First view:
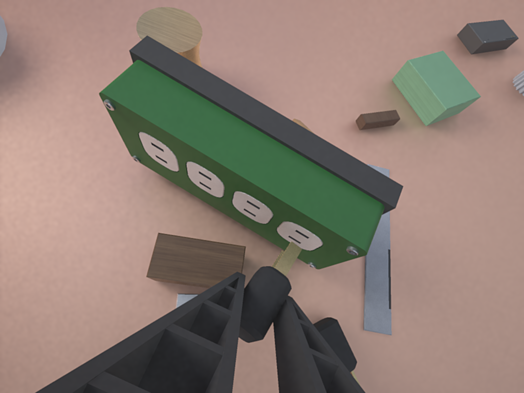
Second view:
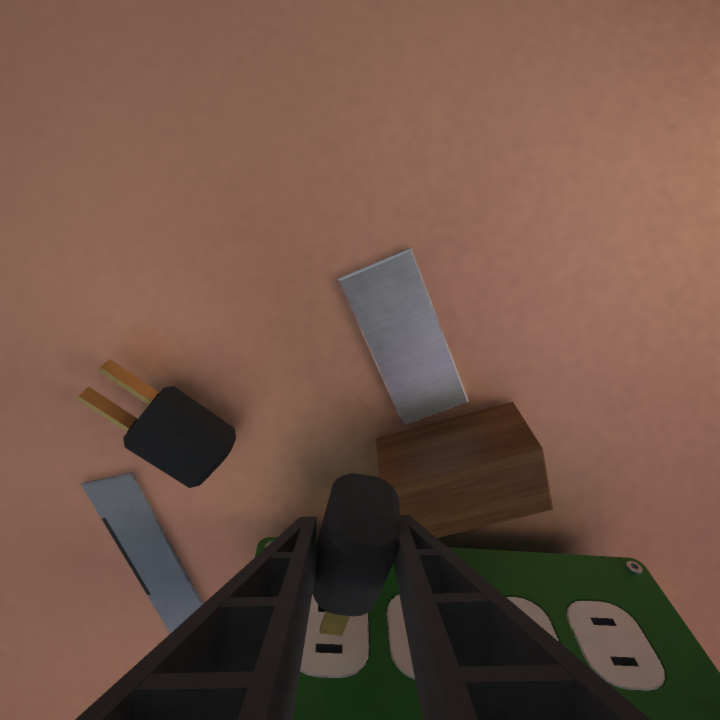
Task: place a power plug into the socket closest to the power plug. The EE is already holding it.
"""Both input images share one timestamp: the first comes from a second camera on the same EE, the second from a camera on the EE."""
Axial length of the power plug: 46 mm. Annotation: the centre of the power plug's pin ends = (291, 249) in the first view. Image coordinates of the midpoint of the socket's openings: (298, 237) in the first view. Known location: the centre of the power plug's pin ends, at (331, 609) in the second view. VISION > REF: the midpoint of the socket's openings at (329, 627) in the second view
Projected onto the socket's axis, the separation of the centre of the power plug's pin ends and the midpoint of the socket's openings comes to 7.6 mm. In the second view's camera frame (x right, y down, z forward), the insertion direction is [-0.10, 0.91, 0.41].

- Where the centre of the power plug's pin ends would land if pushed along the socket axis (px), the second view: (329, 627)
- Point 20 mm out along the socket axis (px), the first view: (280, 271)
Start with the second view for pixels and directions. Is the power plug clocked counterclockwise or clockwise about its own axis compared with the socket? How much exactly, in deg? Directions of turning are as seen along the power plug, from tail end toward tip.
0°
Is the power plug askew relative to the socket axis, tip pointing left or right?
Left
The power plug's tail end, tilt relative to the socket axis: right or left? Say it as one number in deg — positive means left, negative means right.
-7
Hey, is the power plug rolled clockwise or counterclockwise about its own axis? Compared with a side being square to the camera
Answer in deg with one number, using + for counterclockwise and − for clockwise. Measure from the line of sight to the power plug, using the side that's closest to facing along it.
+16
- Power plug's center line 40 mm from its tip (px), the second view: (362, 523)
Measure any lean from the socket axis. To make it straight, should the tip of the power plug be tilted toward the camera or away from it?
The tip should be tilted 11° toward the camera.
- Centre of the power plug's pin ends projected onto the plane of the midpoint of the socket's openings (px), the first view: (298, 237)
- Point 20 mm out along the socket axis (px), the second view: (335, 577)
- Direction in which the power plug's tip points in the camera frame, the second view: [-0.21, 0.79, 0.57]
